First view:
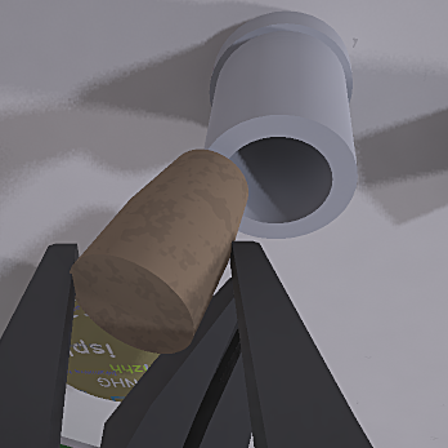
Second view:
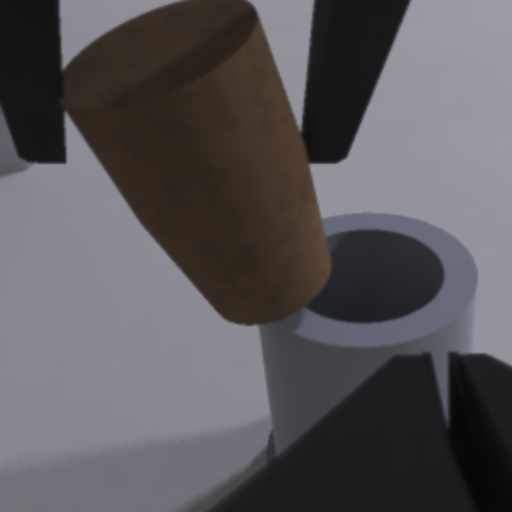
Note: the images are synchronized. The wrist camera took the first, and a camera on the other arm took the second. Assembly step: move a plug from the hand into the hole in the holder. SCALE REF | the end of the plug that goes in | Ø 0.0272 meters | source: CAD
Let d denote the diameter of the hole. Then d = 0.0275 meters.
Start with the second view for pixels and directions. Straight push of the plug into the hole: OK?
No. Swing the plug's rear end 15° right and 4° away from the camera, pivoting on its tip. Shift the plug 16.1 mm right and 4.0 mm away from the camera. Then push it straight in.
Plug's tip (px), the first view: [209, 185]
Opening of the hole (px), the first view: [275, 183]
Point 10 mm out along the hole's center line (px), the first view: [274, 209]
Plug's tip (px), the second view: [271, 279]
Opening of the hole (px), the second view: [365, 272]
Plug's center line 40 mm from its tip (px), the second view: [166, 70]
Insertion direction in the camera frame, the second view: [0.01, 0.79, 0.61]
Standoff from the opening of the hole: 3.0 mm
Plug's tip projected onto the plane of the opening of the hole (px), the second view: [273, 293]
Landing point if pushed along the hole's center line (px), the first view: [210, 177]
